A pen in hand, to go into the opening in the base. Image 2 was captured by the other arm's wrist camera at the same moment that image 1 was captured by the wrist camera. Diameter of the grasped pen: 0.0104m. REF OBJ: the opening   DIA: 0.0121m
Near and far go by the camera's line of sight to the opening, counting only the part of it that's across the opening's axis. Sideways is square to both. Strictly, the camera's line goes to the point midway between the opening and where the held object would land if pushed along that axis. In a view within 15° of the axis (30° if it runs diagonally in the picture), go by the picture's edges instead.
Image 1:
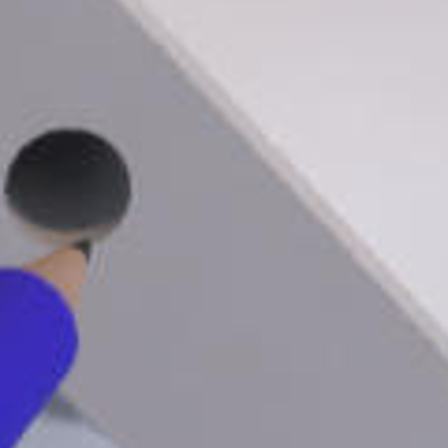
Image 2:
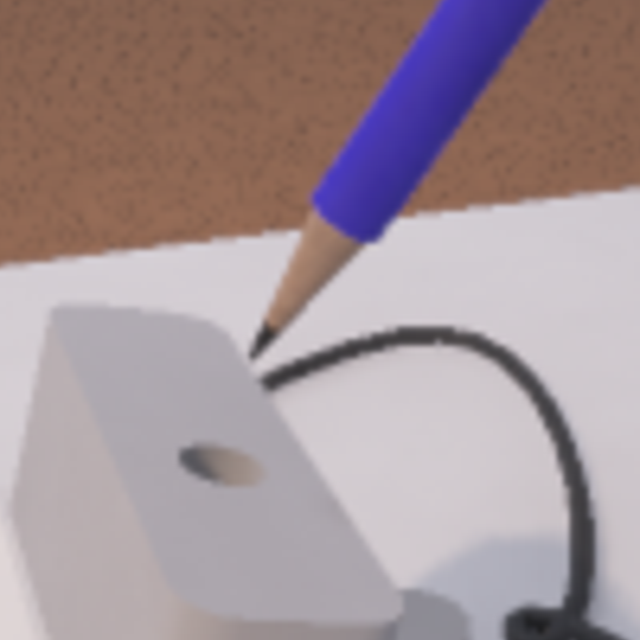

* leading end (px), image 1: (86, 244)
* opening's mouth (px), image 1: (67, 189)
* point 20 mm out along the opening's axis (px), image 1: (94, 252)
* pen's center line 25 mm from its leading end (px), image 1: (6, 337)
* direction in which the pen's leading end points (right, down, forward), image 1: [0.39, -0.17, 0.91]
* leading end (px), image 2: (250, 358)
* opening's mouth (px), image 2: (223, 465)
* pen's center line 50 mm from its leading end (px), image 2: (458, 53)
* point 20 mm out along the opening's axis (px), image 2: (255, 325)
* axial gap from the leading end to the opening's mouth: 1.53 cm
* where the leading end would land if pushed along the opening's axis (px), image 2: (226, 463)
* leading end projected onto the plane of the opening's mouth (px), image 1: (67, 197)

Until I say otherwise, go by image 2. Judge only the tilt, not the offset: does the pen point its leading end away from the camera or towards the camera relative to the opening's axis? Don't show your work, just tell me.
away

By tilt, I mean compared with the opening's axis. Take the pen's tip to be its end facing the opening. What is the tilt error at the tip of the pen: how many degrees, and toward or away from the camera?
8° away from the camera

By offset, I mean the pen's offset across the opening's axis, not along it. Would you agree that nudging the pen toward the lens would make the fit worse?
No

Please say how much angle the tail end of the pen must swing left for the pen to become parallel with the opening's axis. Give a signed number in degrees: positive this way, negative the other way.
19

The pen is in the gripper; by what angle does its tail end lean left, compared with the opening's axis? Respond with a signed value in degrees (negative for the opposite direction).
-19

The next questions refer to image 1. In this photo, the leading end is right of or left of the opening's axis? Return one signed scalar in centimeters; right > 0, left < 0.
-0.04
